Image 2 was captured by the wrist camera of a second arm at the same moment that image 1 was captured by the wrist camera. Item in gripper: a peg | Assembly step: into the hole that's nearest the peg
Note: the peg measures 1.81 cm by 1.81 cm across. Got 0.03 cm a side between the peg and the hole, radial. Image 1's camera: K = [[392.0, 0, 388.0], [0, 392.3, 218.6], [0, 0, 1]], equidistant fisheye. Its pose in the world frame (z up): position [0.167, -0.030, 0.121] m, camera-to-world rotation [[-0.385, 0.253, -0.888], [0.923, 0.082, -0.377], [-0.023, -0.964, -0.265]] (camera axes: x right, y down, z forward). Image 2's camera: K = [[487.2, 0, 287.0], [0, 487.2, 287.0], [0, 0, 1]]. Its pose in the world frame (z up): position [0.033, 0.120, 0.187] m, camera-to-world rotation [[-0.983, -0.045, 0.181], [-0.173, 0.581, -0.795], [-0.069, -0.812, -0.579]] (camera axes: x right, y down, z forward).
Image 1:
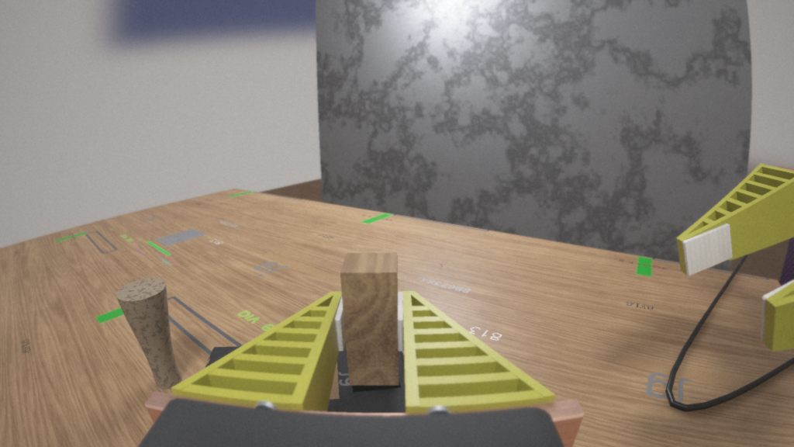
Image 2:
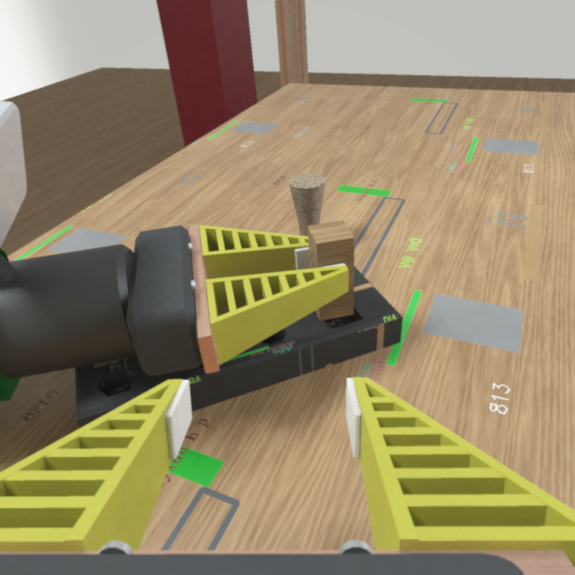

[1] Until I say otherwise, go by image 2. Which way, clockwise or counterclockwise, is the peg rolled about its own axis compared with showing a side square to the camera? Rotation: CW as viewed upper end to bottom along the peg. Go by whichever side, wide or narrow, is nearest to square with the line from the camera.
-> counterclockwise
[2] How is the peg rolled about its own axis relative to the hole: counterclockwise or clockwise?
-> clockwise
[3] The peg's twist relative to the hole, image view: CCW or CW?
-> CW
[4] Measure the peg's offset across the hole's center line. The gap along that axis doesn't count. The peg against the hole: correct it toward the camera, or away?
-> away
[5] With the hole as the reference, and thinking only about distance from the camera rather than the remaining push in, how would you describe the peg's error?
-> Closer to the camera than the target
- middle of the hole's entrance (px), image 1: (374, 375)
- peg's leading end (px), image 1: (375, 370)
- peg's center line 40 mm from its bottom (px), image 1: (370, 277)
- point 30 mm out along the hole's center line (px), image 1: (371, 312)
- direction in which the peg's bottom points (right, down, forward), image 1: [0.02, 0.96, 0.26]
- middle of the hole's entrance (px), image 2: (340, 313)
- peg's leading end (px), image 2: (331, 307)
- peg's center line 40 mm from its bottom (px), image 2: (330, 242)
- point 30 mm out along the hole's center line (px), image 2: (339, 267)
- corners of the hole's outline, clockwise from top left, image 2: (317, 309), (348, 299), (363, 319), (332, 328)
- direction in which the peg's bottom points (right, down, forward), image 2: [0.07, 0.81, 0.58]
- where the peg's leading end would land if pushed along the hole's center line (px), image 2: (332, 316)
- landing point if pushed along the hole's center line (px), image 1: (375, 383)
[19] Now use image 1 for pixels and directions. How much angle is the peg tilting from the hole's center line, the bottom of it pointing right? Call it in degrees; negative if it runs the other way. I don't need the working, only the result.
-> 0.0
